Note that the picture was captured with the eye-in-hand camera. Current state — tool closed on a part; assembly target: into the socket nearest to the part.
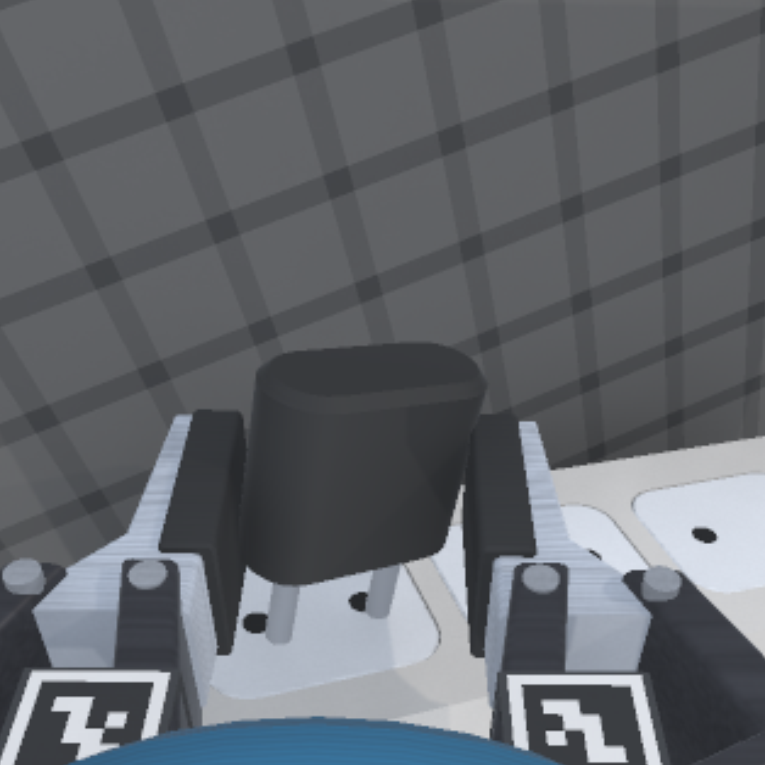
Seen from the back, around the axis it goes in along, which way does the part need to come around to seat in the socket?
Clockwise

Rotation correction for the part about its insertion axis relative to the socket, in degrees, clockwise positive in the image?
+11.3

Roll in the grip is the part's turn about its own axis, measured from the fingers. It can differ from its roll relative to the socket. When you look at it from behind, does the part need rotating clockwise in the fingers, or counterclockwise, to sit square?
clockwise

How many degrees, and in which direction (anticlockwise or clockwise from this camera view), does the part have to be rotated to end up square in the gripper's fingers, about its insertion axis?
32.1°, clockwise

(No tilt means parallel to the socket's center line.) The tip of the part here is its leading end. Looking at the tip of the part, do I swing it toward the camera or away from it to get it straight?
Away

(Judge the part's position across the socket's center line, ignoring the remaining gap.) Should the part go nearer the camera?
No

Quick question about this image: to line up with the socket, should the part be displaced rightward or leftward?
It should be displaced leftward.

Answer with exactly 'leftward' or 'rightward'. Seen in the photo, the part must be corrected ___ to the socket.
leftward

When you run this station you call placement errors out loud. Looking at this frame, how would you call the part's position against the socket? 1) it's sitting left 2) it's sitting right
2

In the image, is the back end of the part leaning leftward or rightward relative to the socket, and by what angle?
Rightward, 6.4°

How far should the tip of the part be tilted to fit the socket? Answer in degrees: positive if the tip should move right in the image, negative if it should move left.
+6.4°

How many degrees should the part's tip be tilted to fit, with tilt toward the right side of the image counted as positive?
6.4°
